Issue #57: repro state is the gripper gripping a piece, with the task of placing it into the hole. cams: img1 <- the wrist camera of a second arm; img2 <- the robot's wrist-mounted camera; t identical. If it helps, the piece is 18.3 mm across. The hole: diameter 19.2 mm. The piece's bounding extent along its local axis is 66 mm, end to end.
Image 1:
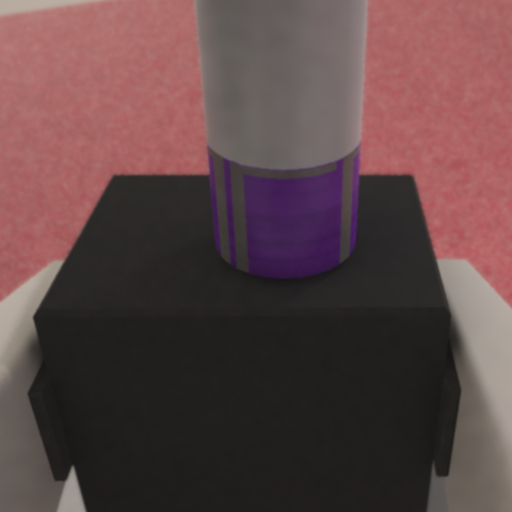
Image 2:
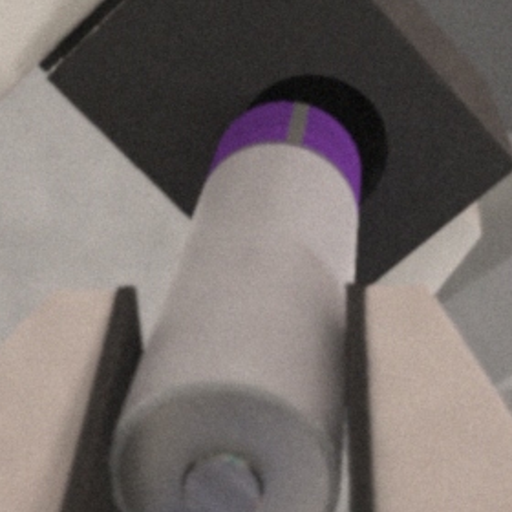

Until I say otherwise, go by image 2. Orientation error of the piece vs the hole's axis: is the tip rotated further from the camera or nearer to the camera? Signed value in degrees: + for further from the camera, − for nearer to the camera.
-3

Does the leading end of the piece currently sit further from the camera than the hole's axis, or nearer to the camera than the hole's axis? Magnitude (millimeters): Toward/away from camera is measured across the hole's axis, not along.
Further, 2.9 mm

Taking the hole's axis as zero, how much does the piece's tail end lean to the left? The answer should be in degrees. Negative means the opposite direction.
1

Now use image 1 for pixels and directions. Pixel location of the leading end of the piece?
[286, 238]

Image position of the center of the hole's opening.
[288, 229]

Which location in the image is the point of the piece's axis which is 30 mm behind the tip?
[281, 4]

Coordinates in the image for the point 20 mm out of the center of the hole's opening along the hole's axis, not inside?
[284, 86]

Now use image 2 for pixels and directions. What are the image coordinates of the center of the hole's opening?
[312, 149]

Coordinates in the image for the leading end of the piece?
[287, 170]

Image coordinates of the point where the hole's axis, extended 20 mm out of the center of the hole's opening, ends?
[306, 206]

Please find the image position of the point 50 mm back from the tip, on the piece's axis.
[244, 379]

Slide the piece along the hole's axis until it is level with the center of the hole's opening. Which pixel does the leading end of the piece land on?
[288, 168]

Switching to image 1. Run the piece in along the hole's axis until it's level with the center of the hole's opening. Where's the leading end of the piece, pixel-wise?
[286, 244]
